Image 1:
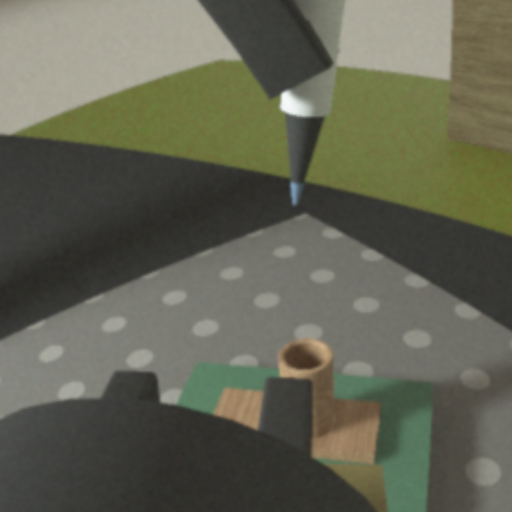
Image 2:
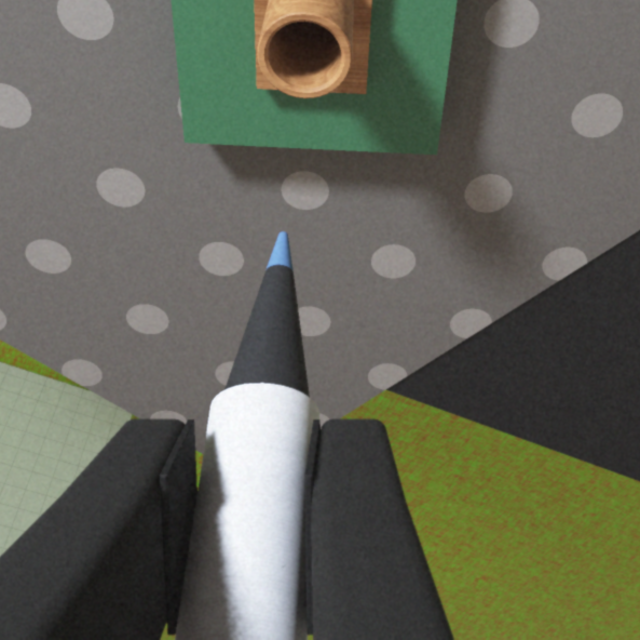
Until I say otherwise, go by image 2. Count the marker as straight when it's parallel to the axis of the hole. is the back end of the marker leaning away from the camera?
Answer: yes

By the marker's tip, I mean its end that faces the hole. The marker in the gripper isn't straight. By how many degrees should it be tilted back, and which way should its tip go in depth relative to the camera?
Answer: 9°, tip away from the camera
